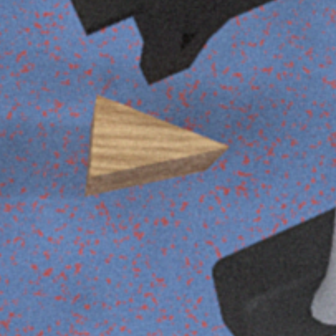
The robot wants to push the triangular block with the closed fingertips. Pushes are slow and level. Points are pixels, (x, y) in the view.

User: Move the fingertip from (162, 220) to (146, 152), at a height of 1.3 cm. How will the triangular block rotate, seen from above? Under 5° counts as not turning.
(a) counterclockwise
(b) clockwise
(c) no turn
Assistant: a
